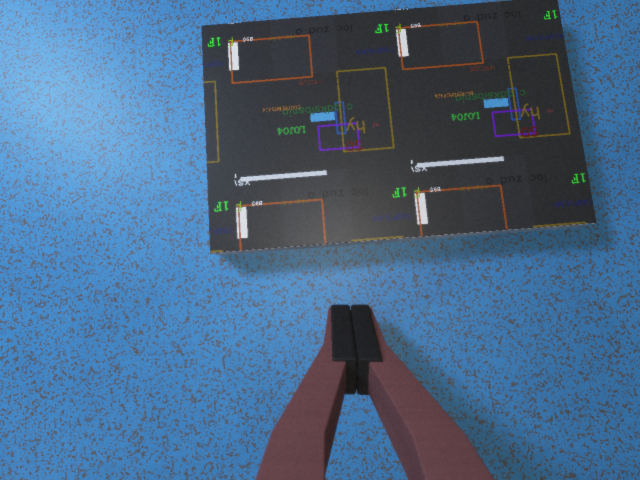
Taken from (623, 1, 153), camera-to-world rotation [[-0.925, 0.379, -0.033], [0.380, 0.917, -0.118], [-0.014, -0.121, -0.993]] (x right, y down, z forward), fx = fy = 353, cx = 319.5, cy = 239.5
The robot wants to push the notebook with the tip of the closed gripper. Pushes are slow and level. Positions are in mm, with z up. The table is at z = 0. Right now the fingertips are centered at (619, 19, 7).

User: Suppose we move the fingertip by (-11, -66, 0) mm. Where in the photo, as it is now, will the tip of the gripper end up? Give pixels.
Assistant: (314, 163)

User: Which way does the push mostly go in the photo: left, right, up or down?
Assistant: up

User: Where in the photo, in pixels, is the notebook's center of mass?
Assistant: (387, 126)

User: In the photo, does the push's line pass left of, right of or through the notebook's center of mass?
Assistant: Left of it

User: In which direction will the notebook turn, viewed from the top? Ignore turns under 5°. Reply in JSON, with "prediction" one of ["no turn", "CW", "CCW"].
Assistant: {"prediction": "CW"}
